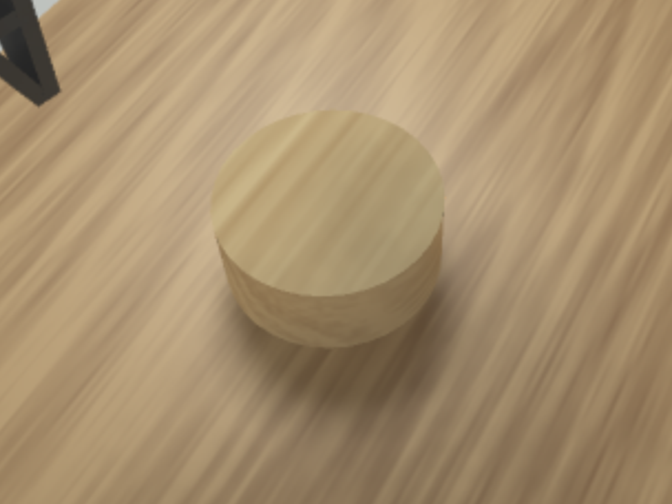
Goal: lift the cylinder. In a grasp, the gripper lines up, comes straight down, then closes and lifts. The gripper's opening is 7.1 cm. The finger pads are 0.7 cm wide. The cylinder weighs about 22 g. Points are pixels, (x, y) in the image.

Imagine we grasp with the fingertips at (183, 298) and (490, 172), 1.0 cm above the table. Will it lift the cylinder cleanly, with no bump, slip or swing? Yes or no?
Yes
